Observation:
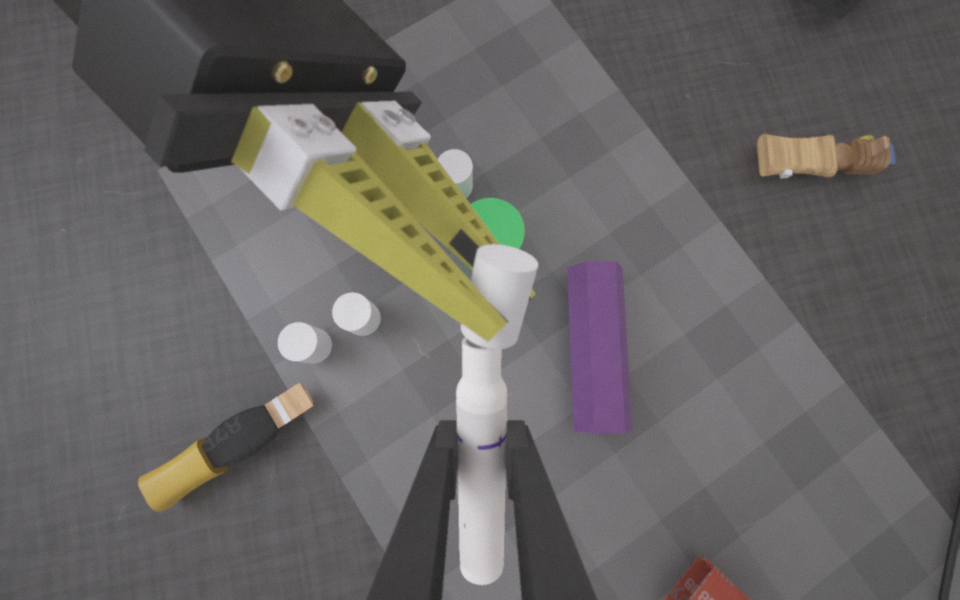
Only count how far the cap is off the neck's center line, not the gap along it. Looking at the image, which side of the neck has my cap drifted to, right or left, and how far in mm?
Right, 2.0 mm
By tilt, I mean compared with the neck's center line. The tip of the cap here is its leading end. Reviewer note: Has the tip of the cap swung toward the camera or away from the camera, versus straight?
The tip has swung 6.0° away from the camera.
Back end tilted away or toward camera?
toward
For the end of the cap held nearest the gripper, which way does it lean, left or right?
right
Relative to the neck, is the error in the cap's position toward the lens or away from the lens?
Toward the lens
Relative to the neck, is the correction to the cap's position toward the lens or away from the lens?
Away from the lens
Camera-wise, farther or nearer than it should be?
Nearer
